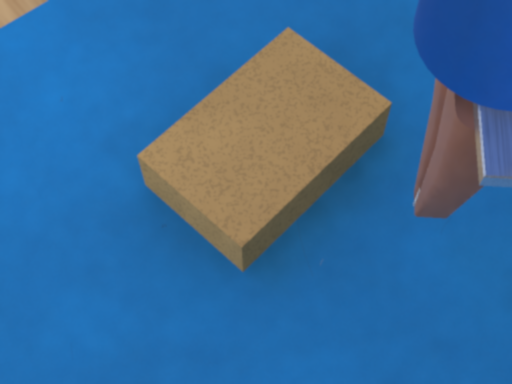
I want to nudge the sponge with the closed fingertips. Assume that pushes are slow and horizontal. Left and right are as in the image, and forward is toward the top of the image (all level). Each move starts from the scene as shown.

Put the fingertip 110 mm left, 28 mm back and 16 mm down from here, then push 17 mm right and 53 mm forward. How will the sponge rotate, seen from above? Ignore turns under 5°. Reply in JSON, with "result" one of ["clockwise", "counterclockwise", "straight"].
{"result": "clockwise"}

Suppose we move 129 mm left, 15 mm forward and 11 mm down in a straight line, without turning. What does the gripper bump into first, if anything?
The sponge

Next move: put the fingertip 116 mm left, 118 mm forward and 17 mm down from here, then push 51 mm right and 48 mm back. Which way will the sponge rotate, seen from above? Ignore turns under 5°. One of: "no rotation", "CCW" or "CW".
CW
